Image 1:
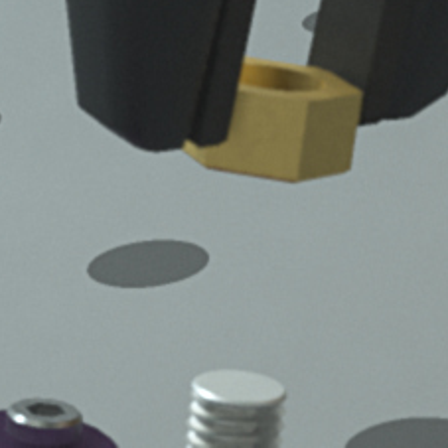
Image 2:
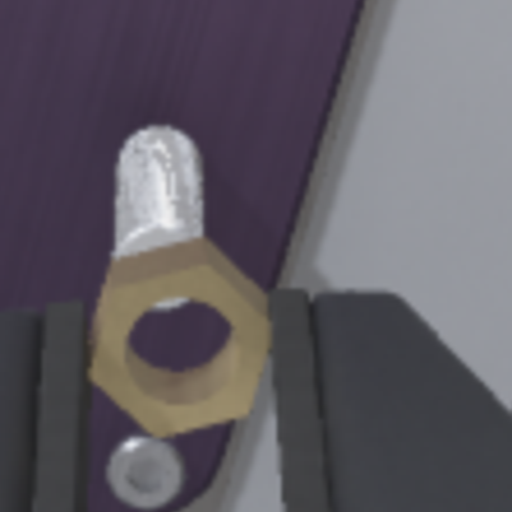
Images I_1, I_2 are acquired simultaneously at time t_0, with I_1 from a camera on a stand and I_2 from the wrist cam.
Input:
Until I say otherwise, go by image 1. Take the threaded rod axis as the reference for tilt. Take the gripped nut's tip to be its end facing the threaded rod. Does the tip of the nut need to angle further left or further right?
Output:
Further right

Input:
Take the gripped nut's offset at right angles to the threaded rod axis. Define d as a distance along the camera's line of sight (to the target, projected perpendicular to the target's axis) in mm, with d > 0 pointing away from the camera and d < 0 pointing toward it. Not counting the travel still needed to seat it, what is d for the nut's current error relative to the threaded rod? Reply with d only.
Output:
2.2

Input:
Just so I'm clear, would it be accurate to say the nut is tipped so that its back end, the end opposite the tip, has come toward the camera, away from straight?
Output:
No

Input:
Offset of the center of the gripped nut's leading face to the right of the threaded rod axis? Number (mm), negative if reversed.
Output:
-0.3
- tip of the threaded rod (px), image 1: [239, 385]
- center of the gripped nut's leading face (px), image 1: [259, 159]
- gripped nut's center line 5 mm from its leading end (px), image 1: [270, 79]
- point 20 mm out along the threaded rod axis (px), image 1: [274, 67]
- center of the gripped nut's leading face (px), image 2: [177, 319]
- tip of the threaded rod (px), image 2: [158, 268]
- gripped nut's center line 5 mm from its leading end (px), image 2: [181, 351]
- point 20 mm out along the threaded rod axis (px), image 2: [157, 391]
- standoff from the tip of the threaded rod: 13.7 mm
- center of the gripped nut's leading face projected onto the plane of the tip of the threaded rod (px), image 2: [177, 240]
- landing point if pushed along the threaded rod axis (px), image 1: [235, 373]
